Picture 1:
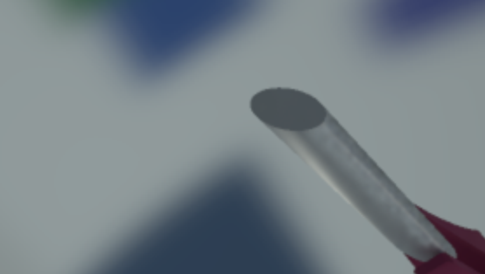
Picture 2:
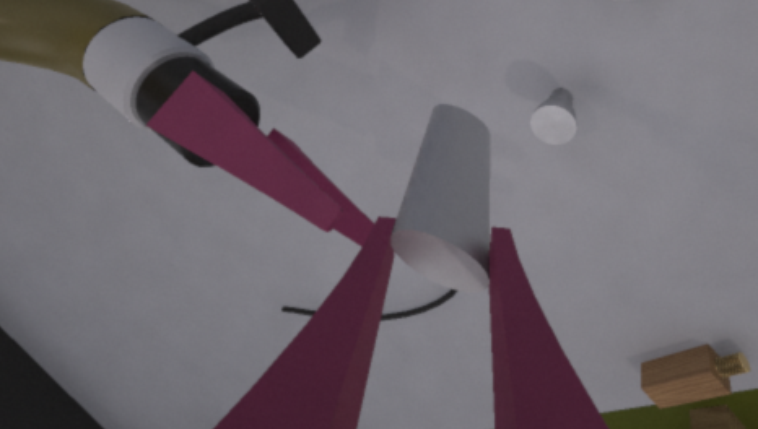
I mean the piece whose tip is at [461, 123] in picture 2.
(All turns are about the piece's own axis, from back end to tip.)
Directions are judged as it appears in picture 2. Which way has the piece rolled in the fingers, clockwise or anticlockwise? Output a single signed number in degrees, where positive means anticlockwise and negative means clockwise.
-25
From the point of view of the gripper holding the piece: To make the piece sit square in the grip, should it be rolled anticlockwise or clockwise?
Anticlockwise
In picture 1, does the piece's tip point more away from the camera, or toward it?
Toward
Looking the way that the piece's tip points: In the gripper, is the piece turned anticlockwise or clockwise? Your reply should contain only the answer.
Clockwise
